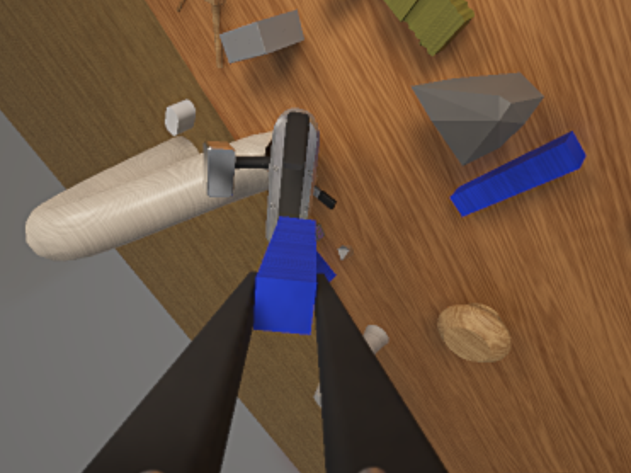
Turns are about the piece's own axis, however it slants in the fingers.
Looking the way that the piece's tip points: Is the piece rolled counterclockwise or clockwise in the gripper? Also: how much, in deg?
clockwise, 4°
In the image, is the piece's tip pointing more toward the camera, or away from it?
away
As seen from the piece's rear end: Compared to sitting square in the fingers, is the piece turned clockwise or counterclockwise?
clockwise
